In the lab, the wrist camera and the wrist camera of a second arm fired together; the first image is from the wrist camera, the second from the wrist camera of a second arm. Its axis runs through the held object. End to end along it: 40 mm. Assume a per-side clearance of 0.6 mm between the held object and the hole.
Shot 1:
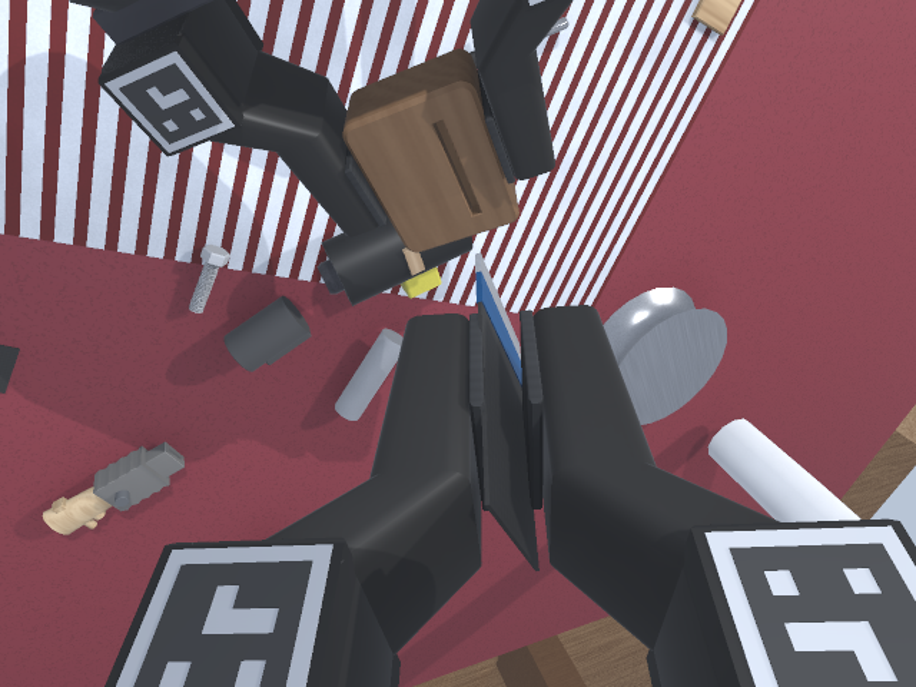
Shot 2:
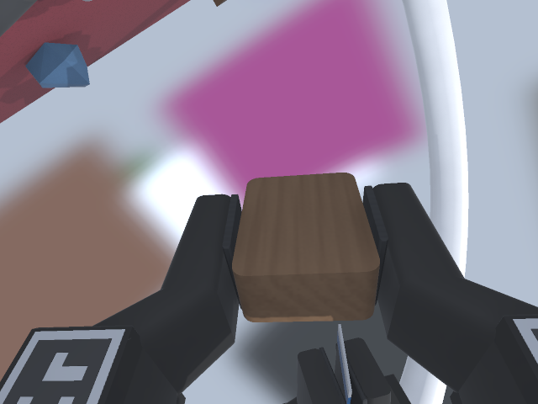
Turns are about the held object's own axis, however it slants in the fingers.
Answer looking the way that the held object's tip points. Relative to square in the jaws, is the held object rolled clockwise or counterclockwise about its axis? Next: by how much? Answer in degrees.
14° counterclockwise

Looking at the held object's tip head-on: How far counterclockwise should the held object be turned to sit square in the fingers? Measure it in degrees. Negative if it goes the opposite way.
+14

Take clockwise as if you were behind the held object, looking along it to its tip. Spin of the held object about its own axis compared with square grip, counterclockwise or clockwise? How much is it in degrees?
14° counterclockwise
